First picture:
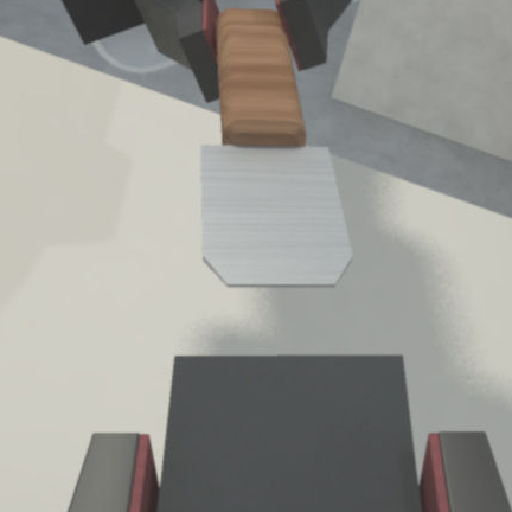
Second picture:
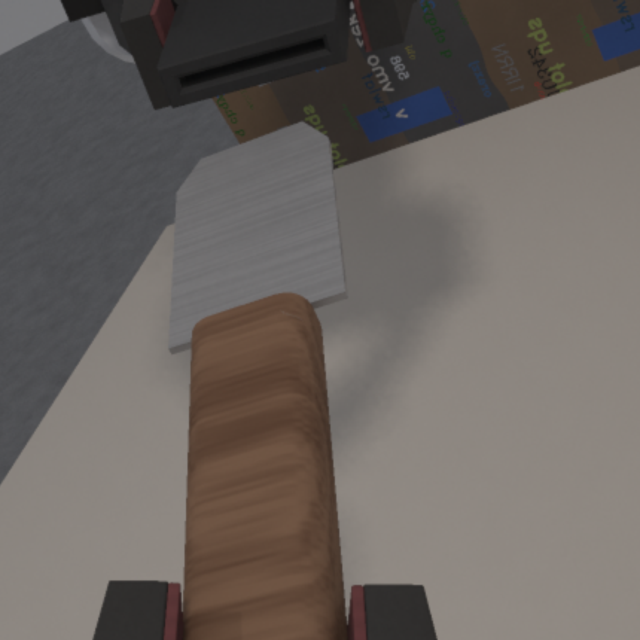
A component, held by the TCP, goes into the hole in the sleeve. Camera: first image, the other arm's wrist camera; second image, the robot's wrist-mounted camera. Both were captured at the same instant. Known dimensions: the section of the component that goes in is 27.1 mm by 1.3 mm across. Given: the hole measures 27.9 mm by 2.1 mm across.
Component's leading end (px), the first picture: (281, 285)
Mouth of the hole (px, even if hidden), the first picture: (288, 371)
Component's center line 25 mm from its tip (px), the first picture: (271, 206)
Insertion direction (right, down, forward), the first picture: [0.00, 0.74, -0.67]
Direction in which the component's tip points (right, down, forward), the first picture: [0.08, 0.67, -0.74]
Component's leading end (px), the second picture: (251, 141)
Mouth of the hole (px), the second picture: (250, 65)
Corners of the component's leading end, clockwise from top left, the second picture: (201, 158), (301, 121), (302, 124), (203, 161)
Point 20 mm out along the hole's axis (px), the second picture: (240, 117)
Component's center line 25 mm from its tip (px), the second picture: (253, 230)
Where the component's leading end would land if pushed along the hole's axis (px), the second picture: (262, 81)
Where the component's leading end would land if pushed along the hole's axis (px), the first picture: (281, 386)

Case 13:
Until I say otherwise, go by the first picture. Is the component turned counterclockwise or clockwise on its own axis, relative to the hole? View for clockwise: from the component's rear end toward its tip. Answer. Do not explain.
Counterclockwise

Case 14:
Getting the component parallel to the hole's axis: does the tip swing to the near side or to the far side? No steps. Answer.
Far side

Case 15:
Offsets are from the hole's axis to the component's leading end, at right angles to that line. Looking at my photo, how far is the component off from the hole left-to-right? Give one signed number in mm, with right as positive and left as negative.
-1.2 mm

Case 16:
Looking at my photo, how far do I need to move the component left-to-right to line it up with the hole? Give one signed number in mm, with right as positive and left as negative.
+1.2 mm

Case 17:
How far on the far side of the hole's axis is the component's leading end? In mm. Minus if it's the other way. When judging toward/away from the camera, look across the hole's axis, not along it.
3.6

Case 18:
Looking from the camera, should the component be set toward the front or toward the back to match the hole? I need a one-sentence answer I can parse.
It should be set toward the front.

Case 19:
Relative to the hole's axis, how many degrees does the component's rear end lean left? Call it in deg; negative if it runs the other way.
4

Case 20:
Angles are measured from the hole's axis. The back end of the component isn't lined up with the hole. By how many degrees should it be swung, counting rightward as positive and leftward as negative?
+4°

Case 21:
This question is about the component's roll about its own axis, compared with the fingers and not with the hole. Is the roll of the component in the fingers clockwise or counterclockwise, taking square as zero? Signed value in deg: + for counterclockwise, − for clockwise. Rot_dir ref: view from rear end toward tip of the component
22

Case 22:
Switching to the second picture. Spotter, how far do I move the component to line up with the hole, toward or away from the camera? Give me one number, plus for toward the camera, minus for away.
+2.6 mm

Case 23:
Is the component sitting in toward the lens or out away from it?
out
